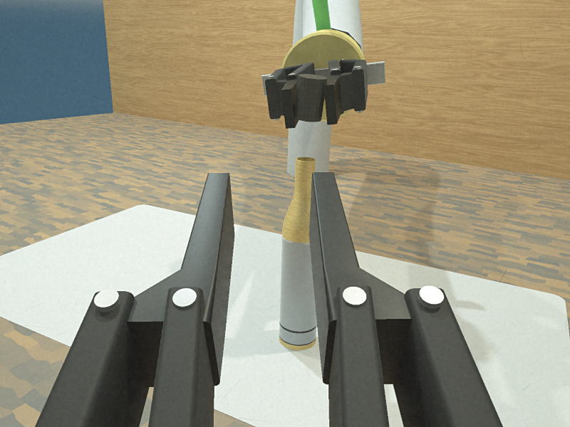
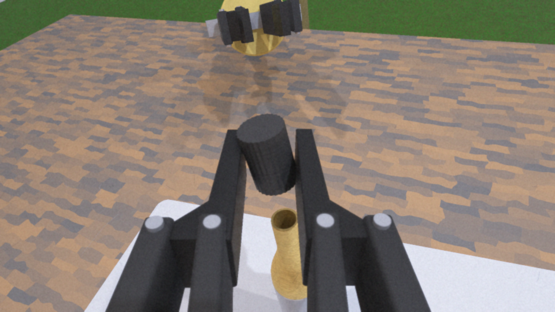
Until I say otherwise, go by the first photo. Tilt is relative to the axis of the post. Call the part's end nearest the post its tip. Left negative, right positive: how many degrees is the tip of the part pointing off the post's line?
-5°

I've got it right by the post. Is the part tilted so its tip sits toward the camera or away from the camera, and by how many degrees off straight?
Tip away from the camera, 6°

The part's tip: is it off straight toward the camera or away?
Away, by 6°.
